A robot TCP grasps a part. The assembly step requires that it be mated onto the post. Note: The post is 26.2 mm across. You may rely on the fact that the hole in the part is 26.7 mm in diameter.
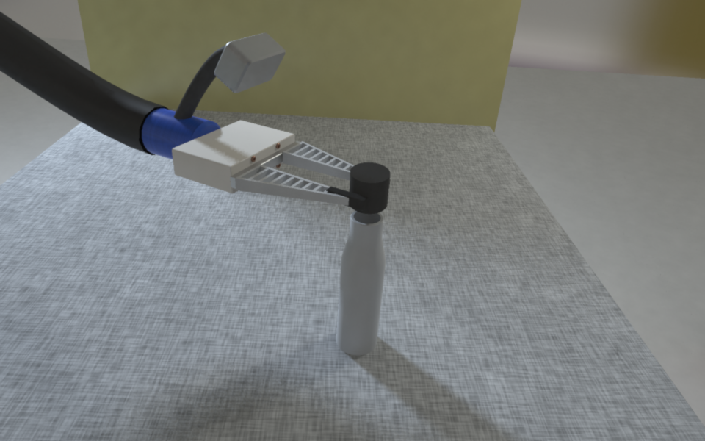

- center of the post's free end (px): (367, 216)
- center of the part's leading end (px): (368, 203)
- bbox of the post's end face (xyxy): [351, 209, 383, 225]
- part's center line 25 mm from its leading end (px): (370, 175)
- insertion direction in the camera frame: [-0.07, 0.87, 0.49]
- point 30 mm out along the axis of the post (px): (370, 182)
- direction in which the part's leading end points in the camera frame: [-0.05, 0.82, 0.58]
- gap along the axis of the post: 9.0 mm
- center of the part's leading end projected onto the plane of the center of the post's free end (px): (367, 213)
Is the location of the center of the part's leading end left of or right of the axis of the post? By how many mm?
left, 0.3 mm
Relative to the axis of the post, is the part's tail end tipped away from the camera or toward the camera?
toward
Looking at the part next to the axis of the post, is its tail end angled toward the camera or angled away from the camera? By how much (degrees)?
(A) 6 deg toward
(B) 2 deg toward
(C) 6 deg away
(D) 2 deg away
A
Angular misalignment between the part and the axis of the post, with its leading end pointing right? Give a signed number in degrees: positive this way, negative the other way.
+1
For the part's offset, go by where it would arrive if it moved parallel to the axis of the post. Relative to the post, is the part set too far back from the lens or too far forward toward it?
Too far back from the lens, 6.1 mm.
